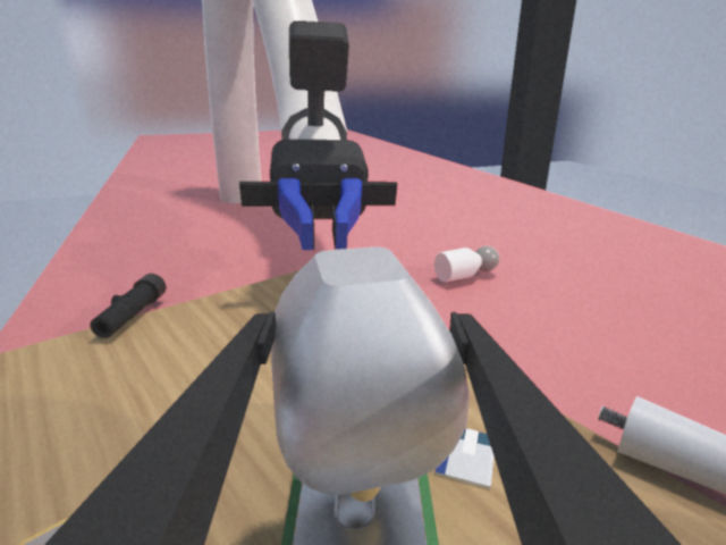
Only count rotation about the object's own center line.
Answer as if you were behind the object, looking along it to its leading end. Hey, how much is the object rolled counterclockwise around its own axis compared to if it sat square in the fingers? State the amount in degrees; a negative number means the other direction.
12
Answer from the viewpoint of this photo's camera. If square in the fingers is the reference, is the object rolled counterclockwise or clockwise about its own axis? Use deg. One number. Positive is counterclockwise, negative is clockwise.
12
